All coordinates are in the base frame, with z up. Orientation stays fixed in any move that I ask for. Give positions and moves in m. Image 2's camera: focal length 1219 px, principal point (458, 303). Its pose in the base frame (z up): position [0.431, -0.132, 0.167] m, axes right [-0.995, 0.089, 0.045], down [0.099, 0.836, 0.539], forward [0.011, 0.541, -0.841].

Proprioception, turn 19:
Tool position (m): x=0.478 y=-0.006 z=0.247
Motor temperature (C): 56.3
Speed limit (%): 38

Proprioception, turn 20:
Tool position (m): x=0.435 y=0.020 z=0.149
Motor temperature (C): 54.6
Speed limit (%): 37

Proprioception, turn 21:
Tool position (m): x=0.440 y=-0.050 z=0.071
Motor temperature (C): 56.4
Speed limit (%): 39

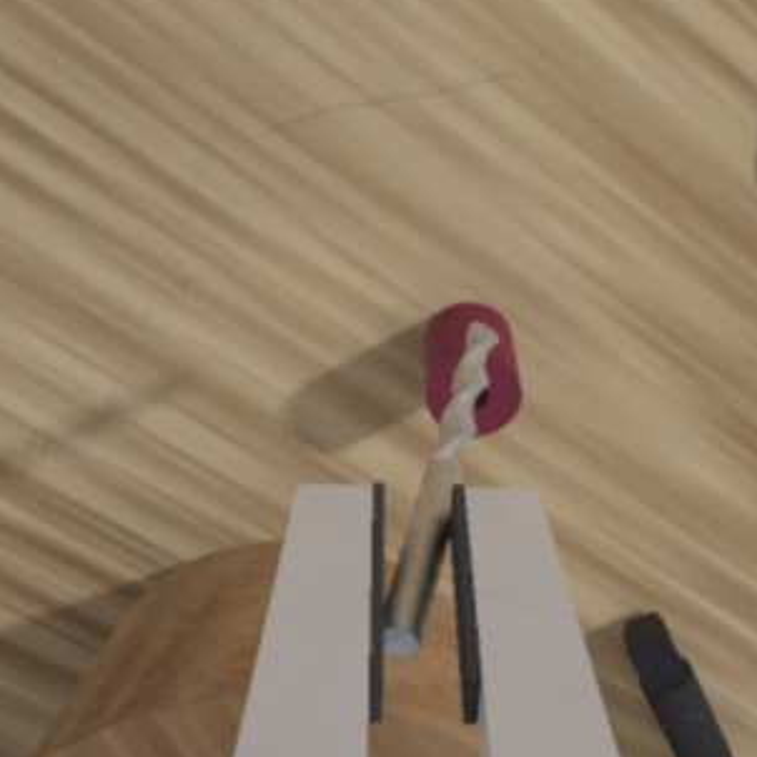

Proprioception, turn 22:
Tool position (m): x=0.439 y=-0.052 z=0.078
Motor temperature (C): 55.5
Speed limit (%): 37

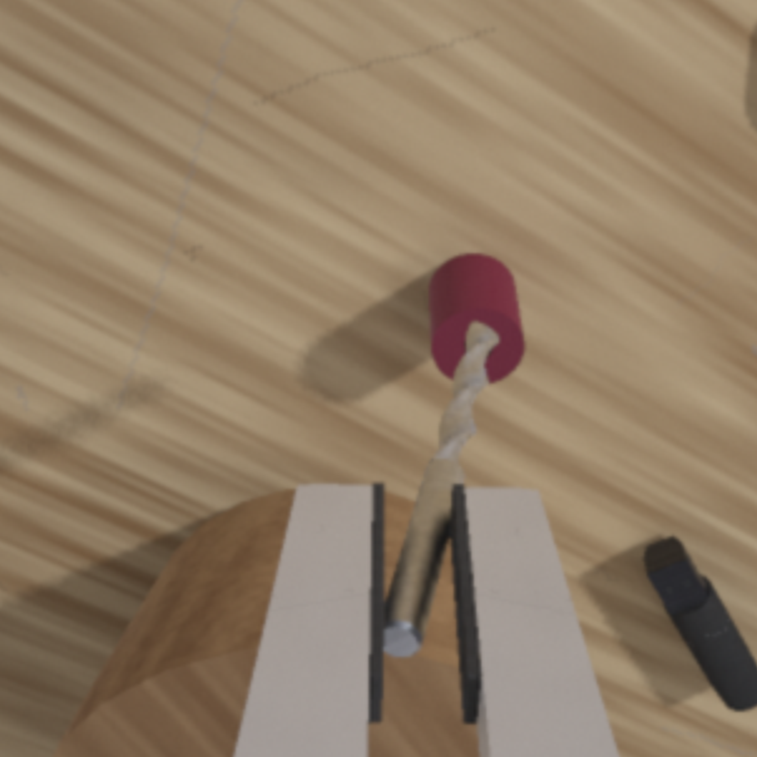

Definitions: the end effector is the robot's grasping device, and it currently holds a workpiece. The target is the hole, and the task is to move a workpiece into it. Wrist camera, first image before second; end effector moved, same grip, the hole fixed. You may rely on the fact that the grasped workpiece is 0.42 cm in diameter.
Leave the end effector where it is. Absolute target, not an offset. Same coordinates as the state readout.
x=0.439 y=-0.052 z=0.078

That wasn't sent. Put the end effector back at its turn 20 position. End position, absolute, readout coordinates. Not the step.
x=0.435 y=0.020 z=0.149
